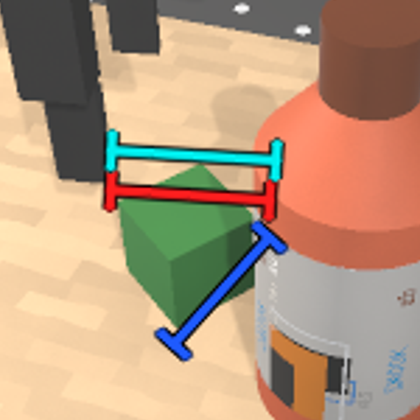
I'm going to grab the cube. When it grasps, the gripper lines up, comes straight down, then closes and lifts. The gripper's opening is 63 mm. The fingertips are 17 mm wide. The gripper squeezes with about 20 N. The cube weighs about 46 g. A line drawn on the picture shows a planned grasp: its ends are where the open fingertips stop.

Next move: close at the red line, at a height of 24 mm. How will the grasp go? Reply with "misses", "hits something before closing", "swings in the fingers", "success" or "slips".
slips
